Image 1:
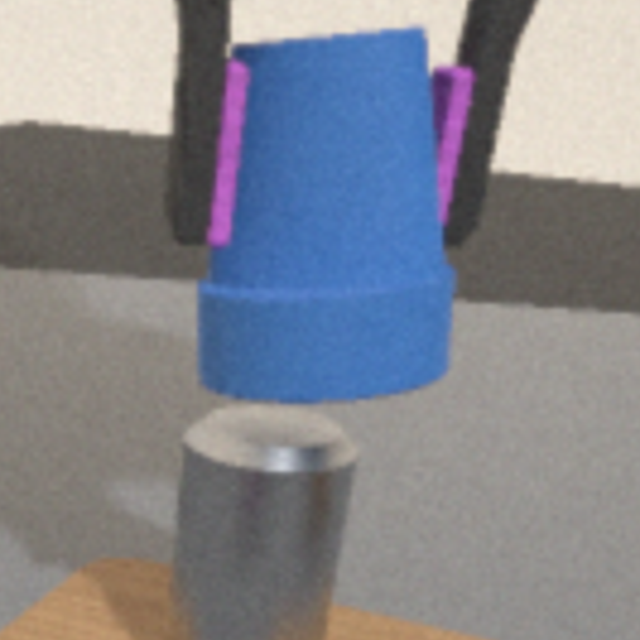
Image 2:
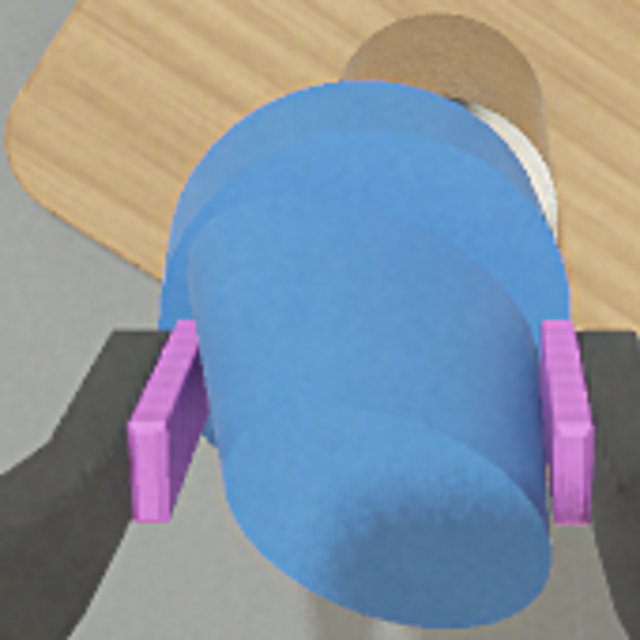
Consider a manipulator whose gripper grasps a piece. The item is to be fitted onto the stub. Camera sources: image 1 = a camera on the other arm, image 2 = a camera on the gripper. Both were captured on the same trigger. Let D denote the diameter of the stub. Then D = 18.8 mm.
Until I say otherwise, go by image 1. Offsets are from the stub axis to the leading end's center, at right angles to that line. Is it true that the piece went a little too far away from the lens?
Yes
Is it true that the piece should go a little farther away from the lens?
No
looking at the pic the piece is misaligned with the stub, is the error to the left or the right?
to the right
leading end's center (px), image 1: [321, 374]
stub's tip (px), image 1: [273, 425]
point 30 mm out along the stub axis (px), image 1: [316, 117]
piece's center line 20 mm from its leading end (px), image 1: [324, 169]
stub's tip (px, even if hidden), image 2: [427, 228]
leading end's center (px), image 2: [359, 257]
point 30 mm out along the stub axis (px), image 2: [409, 416]
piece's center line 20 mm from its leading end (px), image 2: [376, 405]
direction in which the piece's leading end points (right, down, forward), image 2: [-0.10, -0.33, 0.94]
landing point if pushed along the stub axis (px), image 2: [364, 230]
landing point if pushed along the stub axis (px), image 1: [313, 424]
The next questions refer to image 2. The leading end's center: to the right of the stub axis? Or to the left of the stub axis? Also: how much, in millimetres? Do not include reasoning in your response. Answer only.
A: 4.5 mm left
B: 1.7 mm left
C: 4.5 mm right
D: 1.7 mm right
A
